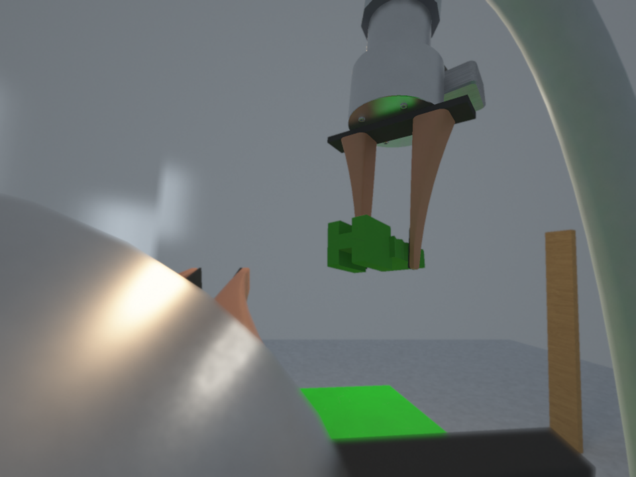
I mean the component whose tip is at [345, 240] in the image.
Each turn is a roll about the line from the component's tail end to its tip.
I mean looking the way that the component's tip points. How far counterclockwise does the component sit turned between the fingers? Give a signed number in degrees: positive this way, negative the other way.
-6

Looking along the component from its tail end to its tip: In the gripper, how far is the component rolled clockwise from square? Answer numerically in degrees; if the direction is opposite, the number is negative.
6

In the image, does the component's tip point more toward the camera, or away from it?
toward
